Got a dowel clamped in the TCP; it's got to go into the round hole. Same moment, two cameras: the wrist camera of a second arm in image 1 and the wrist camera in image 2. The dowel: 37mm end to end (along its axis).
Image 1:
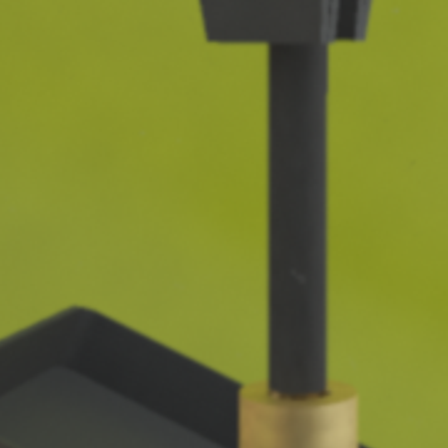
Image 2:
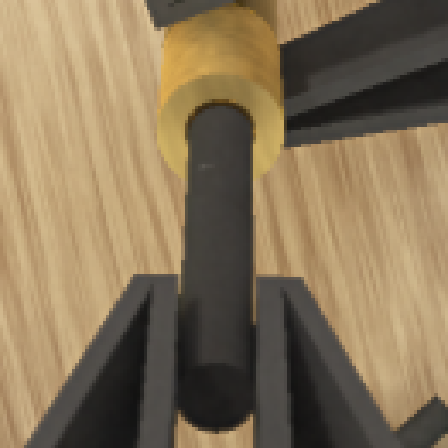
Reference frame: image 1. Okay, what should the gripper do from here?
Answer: It's lined up and straight, so slide it straight in.
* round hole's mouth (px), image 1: (298, 391)
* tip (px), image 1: (297, 386)
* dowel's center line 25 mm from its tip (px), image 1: (297, 89)
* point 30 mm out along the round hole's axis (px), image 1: (298, 32)
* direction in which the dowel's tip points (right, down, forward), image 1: [0.00, 0.99, 0.11]
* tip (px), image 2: (220, 135)
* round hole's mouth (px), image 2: (220, 132)
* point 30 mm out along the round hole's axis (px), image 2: (217, 335)
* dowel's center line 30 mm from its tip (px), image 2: (216, 340)
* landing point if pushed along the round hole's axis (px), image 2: (220, 133)
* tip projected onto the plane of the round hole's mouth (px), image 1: (297, 391)
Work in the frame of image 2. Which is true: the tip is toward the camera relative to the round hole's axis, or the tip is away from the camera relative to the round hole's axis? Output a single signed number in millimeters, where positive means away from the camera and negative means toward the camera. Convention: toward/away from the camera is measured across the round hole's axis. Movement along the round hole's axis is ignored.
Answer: +0.1
